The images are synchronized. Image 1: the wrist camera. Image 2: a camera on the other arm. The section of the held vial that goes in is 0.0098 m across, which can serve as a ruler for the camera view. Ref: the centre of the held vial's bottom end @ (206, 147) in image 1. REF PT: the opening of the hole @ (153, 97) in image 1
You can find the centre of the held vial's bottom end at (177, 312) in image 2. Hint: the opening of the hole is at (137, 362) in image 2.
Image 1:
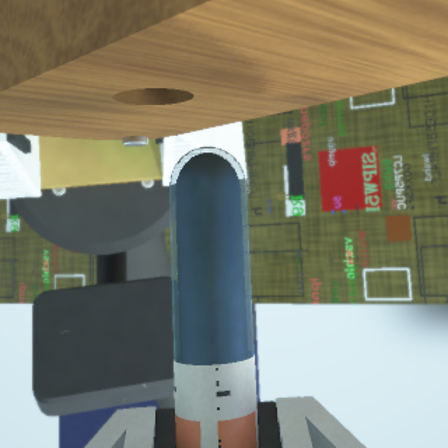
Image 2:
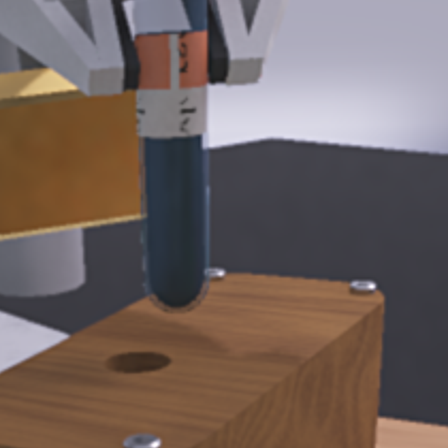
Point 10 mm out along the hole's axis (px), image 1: (155, 173)
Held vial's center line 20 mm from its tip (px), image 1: (212, 307)
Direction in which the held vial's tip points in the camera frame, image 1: [-0.05, -0.99, 0.16]
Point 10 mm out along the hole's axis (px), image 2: (134, 297)
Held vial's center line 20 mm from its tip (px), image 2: (174, 175)
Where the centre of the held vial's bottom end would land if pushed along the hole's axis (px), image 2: (178, 356)
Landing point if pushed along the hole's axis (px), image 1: (204, 94)

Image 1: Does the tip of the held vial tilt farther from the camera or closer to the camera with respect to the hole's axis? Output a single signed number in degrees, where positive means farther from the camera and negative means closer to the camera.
0.0

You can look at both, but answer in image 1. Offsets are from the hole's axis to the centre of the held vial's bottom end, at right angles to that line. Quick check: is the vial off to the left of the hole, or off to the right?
It's off to the right.

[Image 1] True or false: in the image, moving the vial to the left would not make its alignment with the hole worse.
True

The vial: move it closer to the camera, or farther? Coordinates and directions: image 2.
Closer

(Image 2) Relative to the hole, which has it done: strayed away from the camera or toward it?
away

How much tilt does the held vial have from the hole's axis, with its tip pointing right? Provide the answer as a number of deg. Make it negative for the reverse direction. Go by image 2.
0.0
